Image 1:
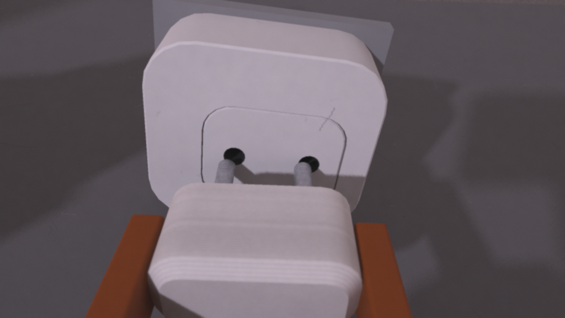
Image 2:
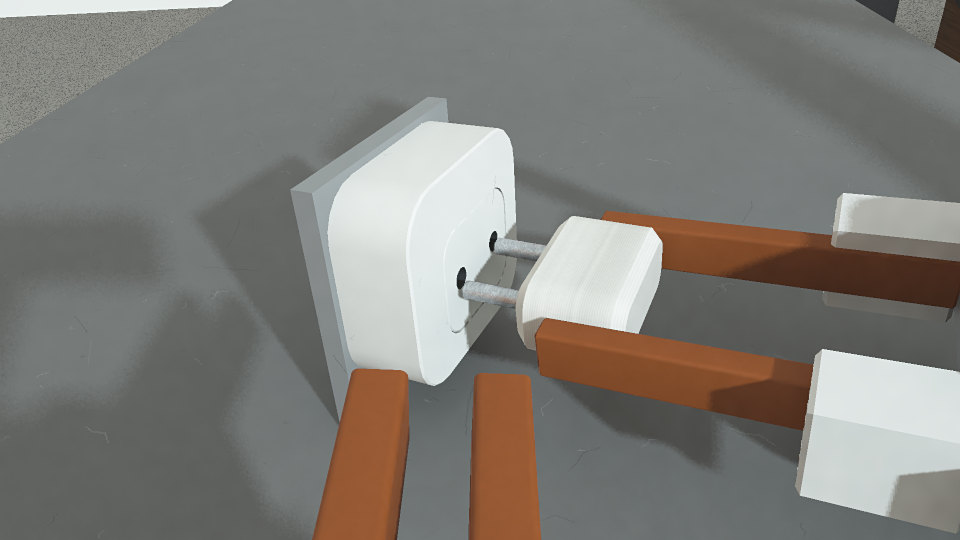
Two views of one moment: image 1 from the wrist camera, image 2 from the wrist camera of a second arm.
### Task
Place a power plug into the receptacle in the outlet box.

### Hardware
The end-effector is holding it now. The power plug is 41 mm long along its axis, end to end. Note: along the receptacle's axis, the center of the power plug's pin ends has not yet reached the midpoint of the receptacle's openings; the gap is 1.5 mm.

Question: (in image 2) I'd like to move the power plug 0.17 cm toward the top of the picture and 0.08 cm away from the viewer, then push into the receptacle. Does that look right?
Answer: Not yet. Twist the power plug 5° clockwise, as seen from its tail end. Then make that move, and push it straight in.

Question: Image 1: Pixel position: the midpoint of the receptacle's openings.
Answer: (271, 160)

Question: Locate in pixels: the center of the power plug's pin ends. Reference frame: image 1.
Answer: (264, 166)

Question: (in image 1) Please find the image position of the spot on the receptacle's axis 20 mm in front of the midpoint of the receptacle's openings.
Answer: (268, 215)

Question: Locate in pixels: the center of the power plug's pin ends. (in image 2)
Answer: (481, 266)

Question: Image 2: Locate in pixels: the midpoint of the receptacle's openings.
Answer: (478, 258)

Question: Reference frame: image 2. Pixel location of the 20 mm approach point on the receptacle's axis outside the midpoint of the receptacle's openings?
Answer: (553, 272)

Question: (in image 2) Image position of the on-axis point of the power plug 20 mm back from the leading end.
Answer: (557, 280)

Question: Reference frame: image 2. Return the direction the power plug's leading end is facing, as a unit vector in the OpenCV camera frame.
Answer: [-0.91, -0.17, 0.39]

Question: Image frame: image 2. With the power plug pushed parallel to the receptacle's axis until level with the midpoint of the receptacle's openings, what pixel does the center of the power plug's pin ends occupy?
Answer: (475, 265)

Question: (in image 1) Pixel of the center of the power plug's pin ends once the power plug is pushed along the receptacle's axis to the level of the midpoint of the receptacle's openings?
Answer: (265, 163)

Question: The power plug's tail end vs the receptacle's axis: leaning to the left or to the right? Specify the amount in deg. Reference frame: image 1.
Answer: 0°
